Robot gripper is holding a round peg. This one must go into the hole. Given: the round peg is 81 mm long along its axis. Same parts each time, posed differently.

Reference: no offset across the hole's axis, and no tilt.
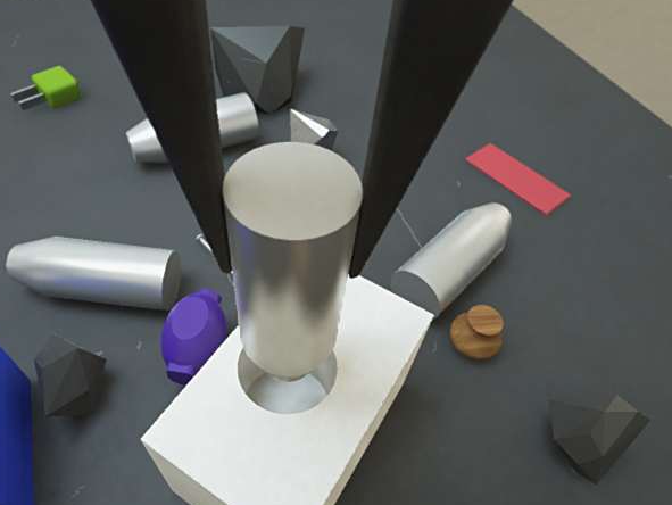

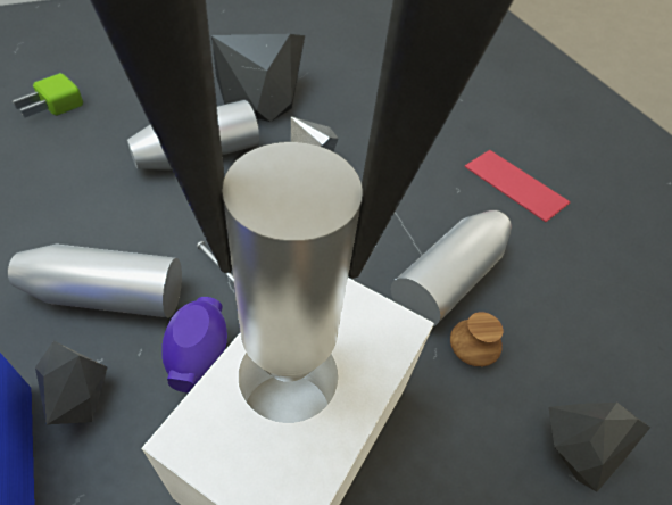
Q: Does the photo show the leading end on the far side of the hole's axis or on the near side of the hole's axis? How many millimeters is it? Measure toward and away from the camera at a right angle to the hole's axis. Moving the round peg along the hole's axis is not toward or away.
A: Far side, 2 mm
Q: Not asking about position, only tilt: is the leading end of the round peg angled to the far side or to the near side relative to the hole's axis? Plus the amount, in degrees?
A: Far side, 1°
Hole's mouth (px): (288, 374)
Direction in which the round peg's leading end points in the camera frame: [-0.04, 0.61, 0.79]

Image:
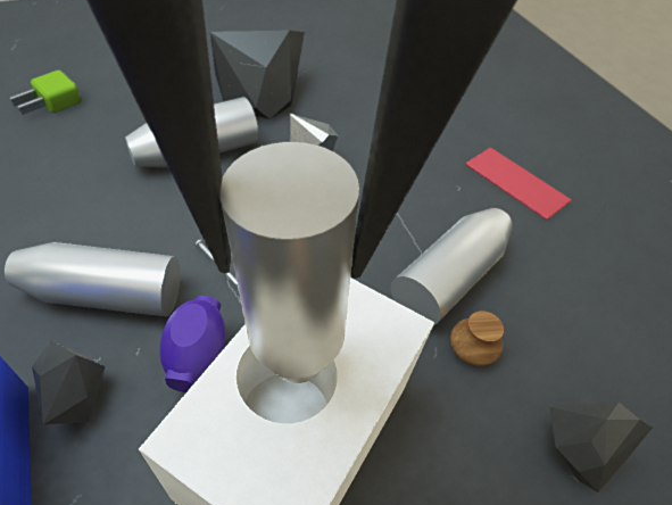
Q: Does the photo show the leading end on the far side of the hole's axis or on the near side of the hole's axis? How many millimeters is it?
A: Far side, 3 mm
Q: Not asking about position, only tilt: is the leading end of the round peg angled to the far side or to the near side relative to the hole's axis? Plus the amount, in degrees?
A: 0°
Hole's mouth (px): (286, 374)
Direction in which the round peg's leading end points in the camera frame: [0.01, 0.62, 0.79]
